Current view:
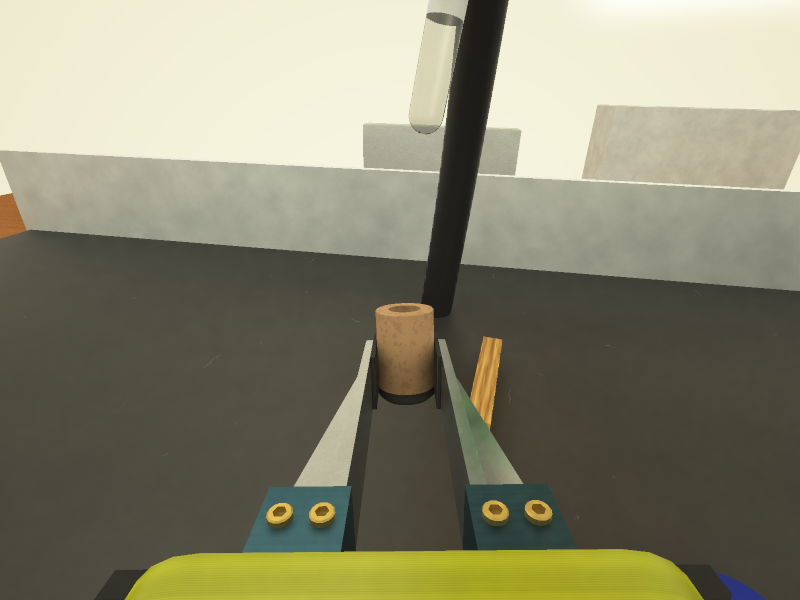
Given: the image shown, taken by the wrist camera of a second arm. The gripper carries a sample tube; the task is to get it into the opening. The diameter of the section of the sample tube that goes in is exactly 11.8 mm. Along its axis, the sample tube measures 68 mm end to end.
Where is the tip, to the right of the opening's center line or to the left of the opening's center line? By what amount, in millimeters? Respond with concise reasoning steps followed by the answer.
Tip at (422, 133), opening at (404, 308)
Gap along the axis ≈ 62.4 mm
Pushed straight in, it lands at (426, 313)
Its miss has a component of 21.5 px right
Scale that way ≈ 2.64 px/mm
Offset = 21.5 / 2.64 = 8.1 mm
=> Right, 8.1 mm
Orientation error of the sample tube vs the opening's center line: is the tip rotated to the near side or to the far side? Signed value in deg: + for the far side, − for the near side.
9
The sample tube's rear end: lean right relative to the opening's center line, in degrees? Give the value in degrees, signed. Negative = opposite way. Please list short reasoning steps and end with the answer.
Tip at (422, 133)
30 mm back along its center line: (442, 31)
If it were straight, that would be at (420, 35)
The difference has a component of 20.9 px right
At about 3.16 px/mm, that's 20.9 / 3.16 = 6.6 mm
Its rear end leans asin(6.6 / 30) = 13° that way, so its tip points left
=> 13
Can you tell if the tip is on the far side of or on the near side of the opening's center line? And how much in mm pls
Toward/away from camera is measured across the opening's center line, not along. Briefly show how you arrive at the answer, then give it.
Tip at (422, 133), opening at (404, 308)
Gap along the axis ≈ 62.4 mm
Pushed straight in, it lands at (426, 313)
Its miss has a component of 5.7 px to the near side
Scale that way ≈ 0.58 px/mm
Offset = 5.7 / 0.58 = 9.8 mm
=> Near side, 9.8 mm
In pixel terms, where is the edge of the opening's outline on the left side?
(388, 309)
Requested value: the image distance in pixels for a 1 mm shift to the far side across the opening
0.6
